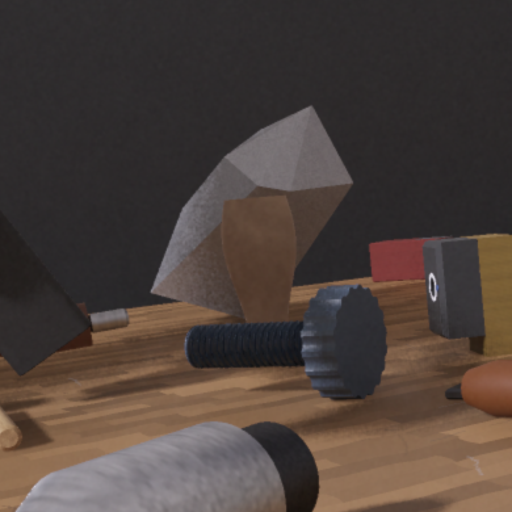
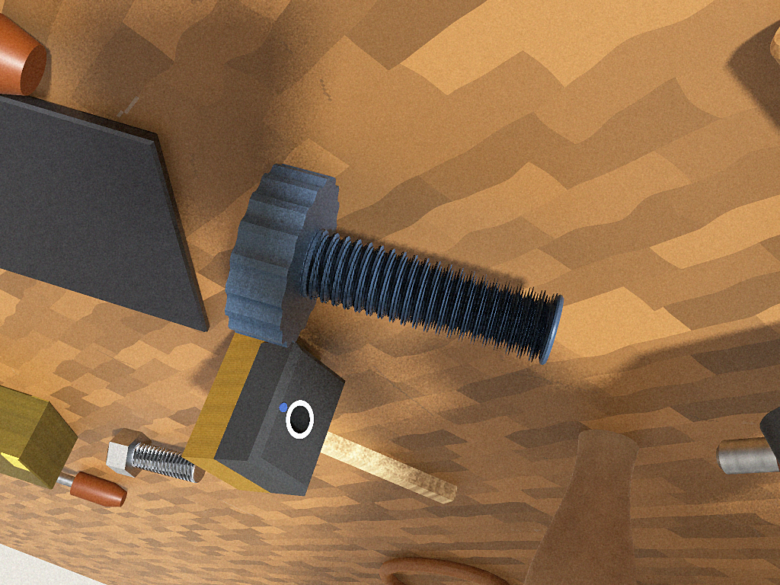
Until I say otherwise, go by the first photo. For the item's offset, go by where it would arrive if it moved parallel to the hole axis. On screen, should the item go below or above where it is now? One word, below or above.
below

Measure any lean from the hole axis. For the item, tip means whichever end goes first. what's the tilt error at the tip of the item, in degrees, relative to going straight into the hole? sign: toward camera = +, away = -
-6°

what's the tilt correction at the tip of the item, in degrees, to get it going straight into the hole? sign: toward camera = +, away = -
+6°

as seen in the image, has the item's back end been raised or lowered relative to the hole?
it's been lowered.

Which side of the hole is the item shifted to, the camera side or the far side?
The far side, 11 mm.

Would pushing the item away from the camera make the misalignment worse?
Yes
